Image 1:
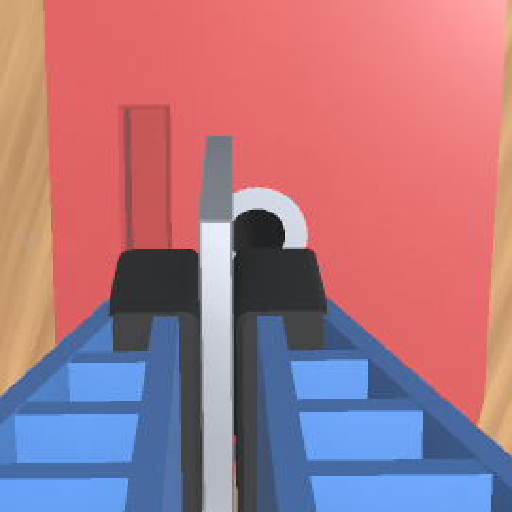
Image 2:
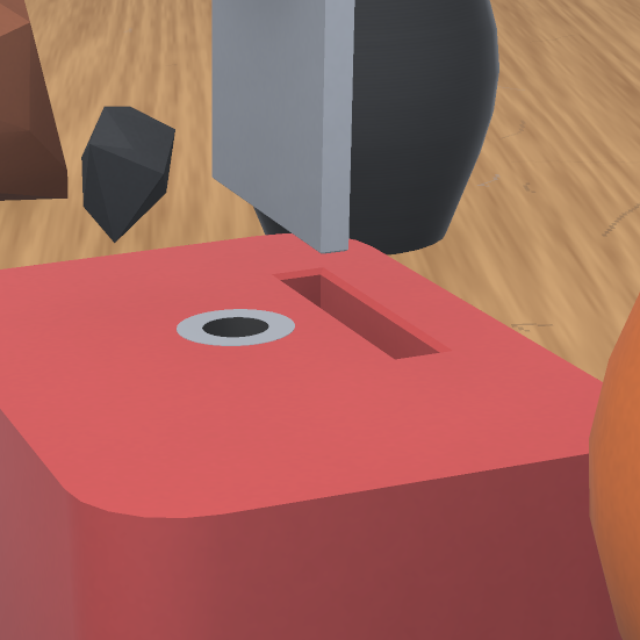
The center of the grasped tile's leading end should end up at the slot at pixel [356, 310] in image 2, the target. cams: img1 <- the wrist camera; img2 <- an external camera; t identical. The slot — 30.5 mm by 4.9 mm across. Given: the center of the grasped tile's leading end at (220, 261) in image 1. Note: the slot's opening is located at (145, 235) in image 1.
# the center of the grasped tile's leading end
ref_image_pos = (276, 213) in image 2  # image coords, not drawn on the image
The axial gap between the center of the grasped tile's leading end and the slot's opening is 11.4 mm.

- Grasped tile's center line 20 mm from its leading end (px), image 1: (219, 318)
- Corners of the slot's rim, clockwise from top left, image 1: (122, 109), (165, 109), (167, 355), (127, 355)
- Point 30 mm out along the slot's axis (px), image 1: (131, 325)
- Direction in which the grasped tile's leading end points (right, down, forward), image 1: [0.01, -0.25, 0.97]
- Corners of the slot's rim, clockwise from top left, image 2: (278, 275), (320, 269), (444, 349), (397, 356)
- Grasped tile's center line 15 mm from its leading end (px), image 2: (277, 62)
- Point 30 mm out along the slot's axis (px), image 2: (356, 15)
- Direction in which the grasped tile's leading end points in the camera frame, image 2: [0.03, 0.92, 0.39]
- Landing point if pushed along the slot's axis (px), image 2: (277, 322)
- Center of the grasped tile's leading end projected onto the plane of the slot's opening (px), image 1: (220, 232)
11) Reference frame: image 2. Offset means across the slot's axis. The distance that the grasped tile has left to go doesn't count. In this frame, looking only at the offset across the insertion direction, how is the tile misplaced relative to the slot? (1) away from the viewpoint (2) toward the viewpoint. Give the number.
2
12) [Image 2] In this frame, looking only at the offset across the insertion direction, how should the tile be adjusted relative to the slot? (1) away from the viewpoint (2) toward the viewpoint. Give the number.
1
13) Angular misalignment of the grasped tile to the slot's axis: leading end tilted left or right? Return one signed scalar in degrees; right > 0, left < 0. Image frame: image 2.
-2
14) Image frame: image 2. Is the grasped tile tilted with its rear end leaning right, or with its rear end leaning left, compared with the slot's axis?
Right
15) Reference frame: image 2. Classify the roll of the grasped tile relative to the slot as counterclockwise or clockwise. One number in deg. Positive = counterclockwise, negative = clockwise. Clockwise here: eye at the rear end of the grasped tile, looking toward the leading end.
1
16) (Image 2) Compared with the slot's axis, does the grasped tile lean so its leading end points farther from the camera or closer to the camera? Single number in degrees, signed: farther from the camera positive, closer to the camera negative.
2
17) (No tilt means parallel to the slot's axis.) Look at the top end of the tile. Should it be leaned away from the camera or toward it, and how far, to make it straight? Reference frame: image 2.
Away from the camera, 2 degrees
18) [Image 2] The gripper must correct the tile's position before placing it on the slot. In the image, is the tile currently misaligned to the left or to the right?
To the left
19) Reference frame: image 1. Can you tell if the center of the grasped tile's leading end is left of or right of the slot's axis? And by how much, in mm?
8.8 mm right
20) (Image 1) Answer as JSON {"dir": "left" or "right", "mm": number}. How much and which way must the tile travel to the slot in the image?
{"dir": "left", "mm": 8.8}
